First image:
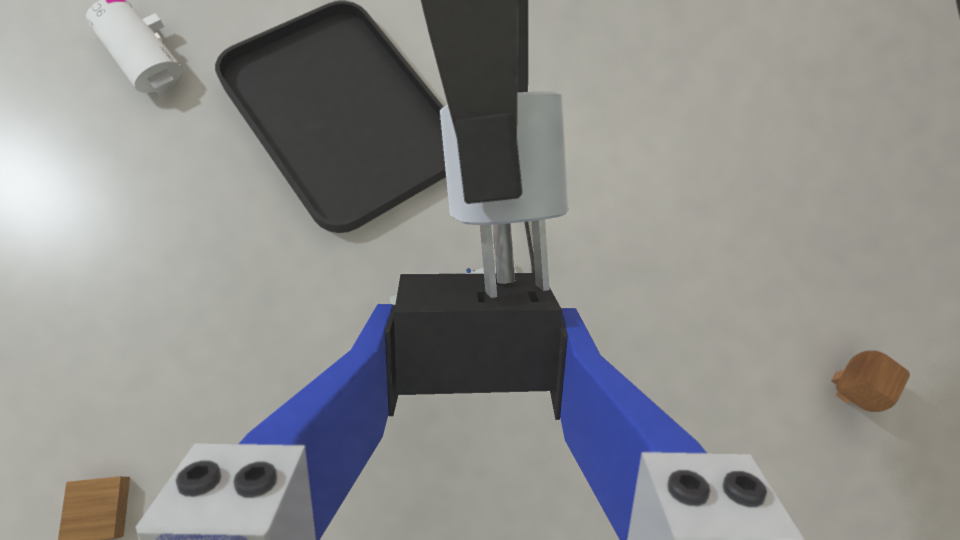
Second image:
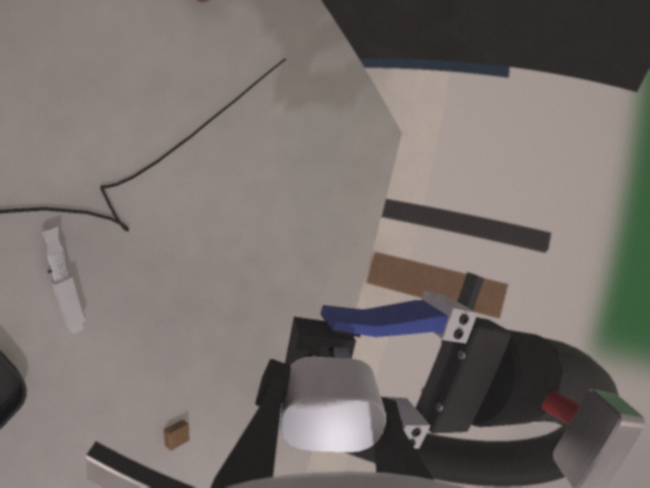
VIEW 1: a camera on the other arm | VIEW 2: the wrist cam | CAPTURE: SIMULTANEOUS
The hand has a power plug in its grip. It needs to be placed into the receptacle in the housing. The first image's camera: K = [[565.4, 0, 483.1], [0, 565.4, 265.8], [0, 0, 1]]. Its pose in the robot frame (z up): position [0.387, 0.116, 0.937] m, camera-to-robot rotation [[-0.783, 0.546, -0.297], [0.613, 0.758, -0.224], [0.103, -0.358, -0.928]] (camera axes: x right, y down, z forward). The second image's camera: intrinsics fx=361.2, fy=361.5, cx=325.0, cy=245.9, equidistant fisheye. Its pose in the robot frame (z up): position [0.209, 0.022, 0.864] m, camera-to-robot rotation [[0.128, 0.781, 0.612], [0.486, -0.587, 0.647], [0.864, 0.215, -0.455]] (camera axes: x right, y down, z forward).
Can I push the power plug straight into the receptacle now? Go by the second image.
Not yet. Swing the power plug's tail end 9° to the right, pivoting on its leading end. Twist it 7° clockwise, as seen from its tail end. Move the power plug 2.8 mm to the left. Then slide it straight in.
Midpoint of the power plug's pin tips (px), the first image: [511, 287]
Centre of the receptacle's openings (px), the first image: [504, 289]
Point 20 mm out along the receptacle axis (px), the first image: [507, 211]
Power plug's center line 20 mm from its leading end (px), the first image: [505, 207]
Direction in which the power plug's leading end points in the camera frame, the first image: [0.08, 0.98, 0.19]
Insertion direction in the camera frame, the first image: [-0.02, 0.95, 0.32]
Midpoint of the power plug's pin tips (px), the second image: [328, 360]
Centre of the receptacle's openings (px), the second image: [321, 361]
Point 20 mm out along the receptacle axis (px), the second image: [330, 383]
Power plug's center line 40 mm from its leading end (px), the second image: [332, 418]
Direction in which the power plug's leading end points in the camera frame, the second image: [-0.03, -0.23, 0.97]
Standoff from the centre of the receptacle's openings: 1.3 mm
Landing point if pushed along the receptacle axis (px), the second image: [327, 358]
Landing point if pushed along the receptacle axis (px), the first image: [511, 292]
